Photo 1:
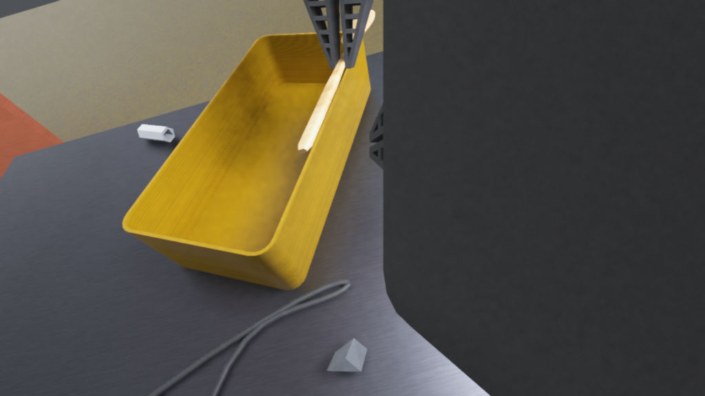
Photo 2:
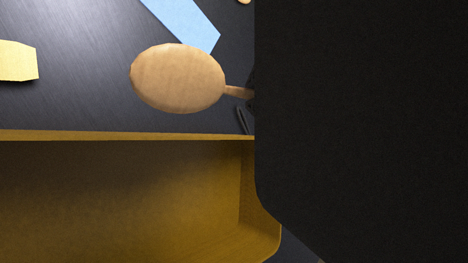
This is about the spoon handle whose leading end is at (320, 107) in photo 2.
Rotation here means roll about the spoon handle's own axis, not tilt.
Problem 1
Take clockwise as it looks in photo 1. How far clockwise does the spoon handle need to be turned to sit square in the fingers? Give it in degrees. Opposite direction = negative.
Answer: 25.0
